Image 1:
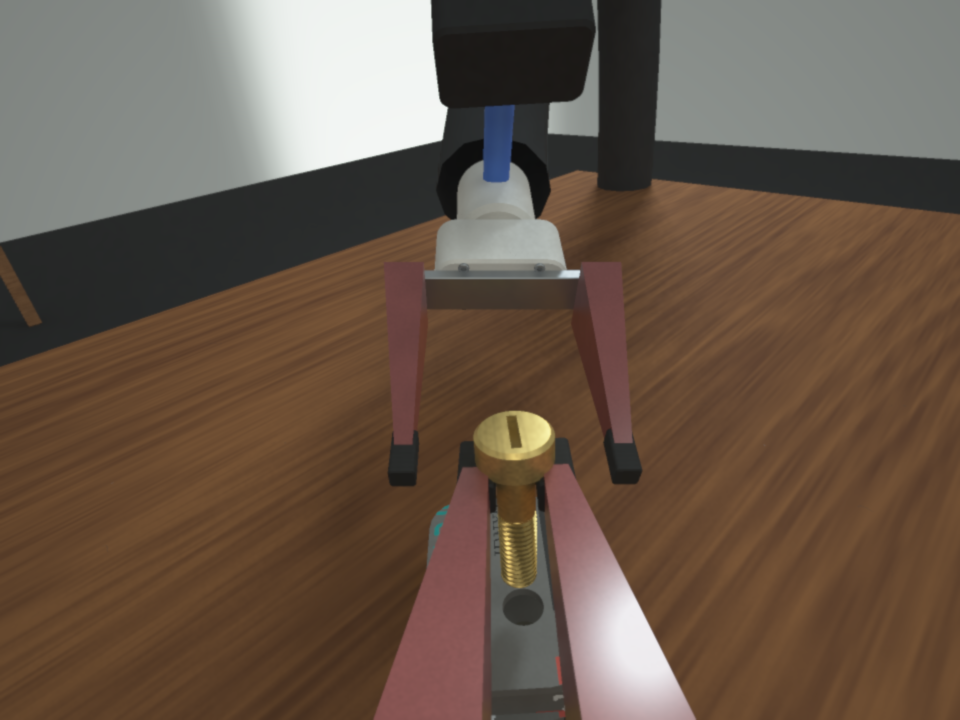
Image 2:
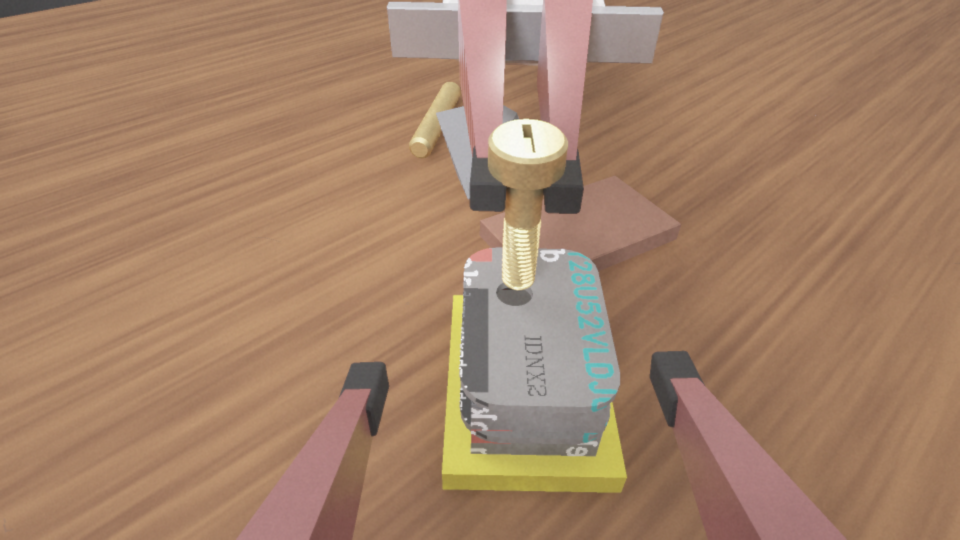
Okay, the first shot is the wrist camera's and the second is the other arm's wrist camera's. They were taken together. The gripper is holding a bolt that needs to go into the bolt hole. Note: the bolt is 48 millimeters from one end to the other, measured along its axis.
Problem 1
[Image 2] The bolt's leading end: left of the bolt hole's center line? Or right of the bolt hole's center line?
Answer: Right
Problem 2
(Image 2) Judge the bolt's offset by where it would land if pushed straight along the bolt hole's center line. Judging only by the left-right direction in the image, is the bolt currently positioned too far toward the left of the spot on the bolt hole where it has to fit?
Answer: No
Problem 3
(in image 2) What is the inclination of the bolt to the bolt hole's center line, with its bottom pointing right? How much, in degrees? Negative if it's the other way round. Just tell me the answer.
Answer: 1
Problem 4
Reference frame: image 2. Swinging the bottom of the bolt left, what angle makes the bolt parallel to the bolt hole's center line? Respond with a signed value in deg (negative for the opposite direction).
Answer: 1
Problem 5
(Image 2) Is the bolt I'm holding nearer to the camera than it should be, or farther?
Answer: It's nearer than it should be.
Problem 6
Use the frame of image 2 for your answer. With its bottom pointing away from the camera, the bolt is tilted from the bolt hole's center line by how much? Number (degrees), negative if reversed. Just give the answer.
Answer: 3
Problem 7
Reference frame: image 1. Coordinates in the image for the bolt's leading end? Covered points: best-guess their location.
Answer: (518, 574)
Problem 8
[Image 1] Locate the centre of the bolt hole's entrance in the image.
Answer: (523, 606)
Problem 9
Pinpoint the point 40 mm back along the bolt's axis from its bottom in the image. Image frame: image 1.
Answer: (514, 457)
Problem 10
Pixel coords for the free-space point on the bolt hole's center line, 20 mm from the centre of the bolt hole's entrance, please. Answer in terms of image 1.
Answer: (520, 557)
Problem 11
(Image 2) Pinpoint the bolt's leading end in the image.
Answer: (518, 278)
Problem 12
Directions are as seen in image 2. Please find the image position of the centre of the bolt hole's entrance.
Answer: (514, 292)
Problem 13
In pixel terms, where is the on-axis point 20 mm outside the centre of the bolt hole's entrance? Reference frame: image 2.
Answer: (518, 243)
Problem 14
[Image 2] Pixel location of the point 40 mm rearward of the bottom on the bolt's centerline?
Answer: (526, 165)
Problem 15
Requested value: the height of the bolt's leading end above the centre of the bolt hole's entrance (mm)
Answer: 9.2 mm
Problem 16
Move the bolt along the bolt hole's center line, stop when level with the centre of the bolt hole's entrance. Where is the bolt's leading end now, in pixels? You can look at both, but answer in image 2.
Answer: (516, 300)
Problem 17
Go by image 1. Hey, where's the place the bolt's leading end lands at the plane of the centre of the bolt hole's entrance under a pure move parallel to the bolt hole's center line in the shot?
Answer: (520, 595)
